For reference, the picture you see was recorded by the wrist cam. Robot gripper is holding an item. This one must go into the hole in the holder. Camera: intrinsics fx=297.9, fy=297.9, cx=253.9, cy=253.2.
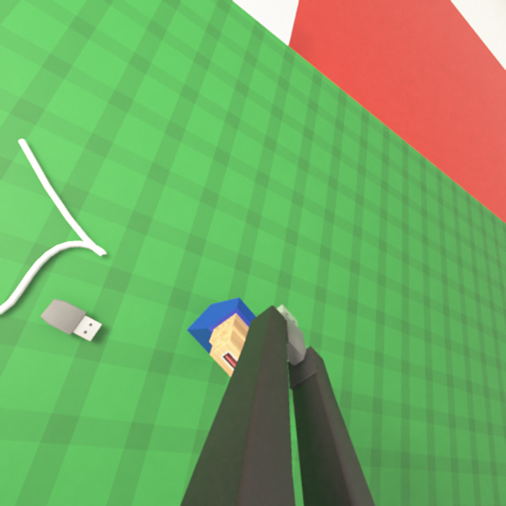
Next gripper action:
Turn the item 3° clockwise, as seen from its rear end. Shift the item 27 mm to the left and 36 mm further from the camera. Then guide it straight in.
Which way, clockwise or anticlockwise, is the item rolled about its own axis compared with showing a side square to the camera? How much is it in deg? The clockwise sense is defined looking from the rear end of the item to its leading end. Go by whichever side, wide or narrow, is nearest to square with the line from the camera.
35° anticlockwise
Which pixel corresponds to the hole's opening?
[232, 361]
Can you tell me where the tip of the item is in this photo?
[286, 314]
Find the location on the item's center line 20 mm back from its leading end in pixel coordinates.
[288, 335]
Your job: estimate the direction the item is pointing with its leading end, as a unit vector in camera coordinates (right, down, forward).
[0.06, -0.27, 0.96]
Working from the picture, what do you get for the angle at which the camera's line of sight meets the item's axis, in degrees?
28
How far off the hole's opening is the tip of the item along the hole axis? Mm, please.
6 mm
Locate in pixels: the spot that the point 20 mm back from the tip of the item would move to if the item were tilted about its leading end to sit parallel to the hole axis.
[288, 335]
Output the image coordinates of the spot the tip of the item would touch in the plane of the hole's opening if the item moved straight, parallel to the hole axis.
[286, 309]
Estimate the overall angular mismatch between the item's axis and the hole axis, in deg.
0
